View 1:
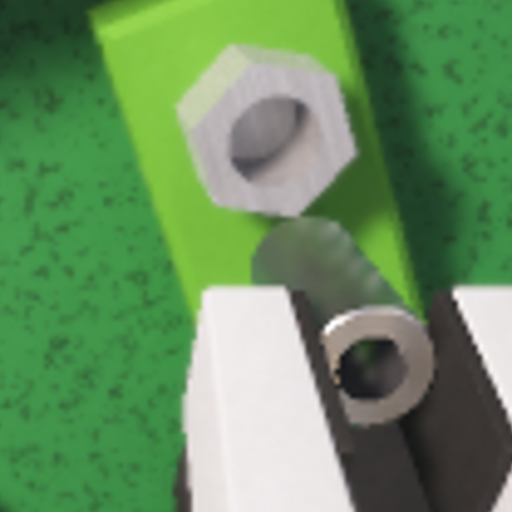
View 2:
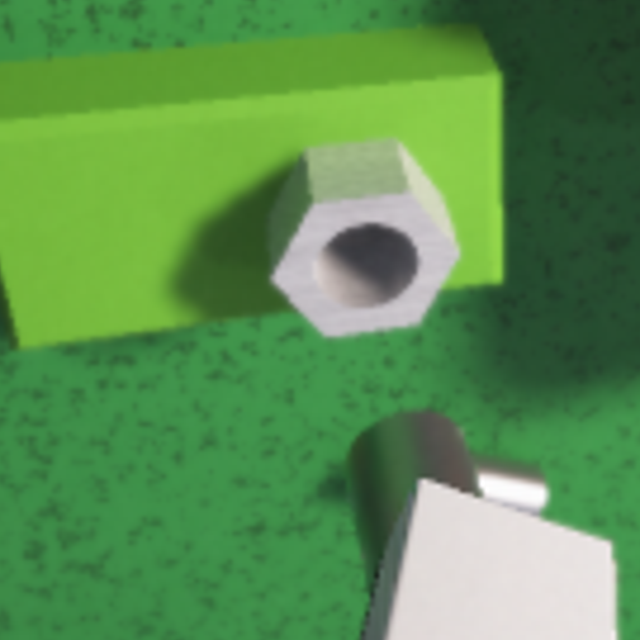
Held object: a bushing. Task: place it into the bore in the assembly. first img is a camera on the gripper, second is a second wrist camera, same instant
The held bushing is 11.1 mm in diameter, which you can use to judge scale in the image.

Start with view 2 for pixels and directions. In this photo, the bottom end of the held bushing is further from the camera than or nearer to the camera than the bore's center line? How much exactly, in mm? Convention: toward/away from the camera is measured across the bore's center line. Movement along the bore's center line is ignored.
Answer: Nearer, 6.5 mm
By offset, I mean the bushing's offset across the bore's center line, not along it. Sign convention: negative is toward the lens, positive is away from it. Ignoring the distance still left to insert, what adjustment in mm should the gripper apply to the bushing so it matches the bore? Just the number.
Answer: 6.5
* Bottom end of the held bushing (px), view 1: [303, 266]
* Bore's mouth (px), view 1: [274, 142]
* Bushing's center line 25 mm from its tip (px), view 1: [364, 357]
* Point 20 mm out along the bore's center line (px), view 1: [313, 185]
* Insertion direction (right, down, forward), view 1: [0.00, -0.43, 0.90]
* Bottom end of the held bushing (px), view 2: [405, 459]
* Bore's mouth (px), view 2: [367, 266]
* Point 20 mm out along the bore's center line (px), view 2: [388, 373]
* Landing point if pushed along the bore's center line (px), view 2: [359, 222]
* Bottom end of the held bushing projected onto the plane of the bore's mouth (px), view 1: [228, 162]
